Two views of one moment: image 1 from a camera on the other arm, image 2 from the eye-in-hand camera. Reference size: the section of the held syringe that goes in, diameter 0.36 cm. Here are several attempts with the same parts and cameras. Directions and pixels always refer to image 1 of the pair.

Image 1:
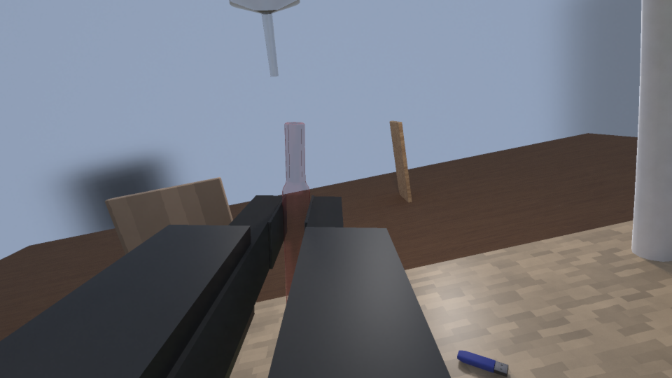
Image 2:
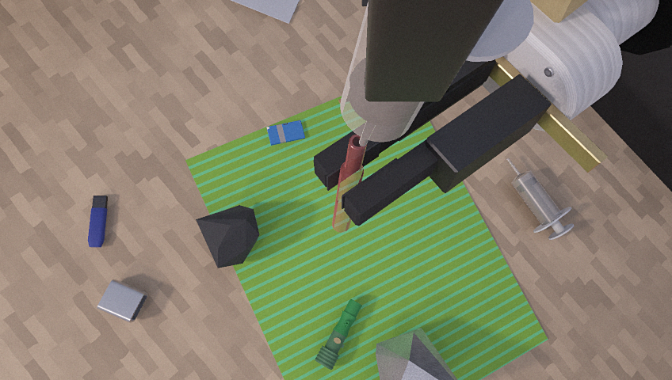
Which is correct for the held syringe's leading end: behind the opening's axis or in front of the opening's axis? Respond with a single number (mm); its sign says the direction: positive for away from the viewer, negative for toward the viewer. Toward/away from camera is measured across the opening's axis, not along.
7
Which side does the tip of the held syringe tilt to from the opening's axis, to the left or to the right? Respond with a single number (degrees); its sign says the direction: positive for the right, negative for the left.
4.9
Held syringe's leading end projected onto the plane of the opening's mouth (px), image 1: (276, 120)
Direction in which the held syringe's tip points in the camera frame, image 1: [0.06, 0.94, 0.34]

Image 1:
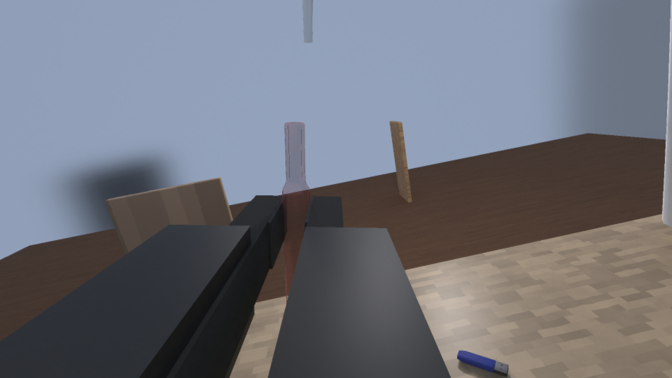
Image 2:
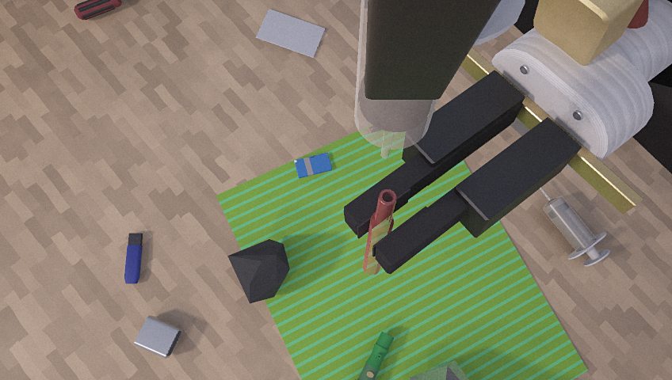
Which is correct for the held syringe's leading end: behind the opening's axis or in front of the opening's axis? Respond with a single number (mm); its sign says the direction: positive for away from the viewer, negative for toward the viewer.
0
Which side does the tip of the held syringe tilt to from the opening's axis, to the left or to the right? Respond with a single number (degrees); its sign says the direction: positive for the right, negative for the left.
0.0
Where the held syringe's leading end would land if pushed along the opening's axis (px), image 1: (308, 123)
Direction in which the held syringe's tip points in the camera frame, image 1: [-0.02, 0.95, 0.30]

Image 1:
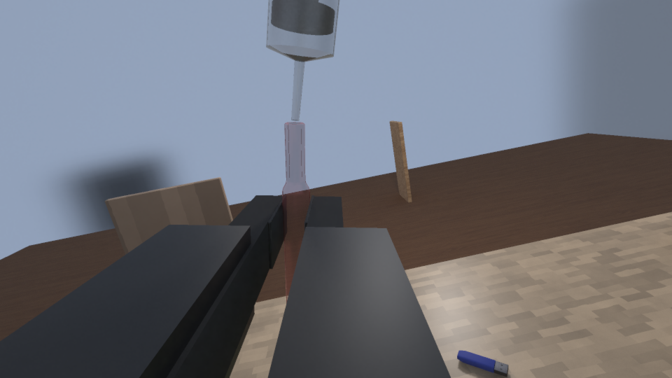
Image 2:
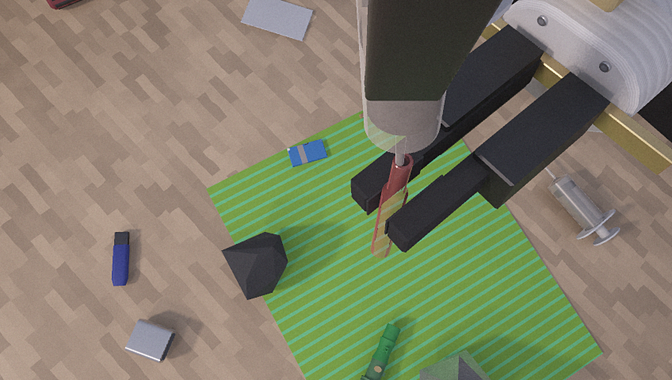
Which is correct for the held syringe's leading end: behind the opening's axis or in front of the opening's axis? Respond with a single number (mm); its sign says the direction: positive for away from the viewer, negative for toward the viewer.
2
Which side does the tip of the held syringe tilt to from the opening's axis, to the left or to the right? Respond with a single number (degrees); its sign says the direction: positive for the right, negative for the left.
-5.8
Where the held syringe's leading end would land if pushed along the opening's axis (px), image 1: (295, 122)
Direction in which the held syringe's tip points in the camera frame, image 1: [-0.11, 0.96, 0.26]
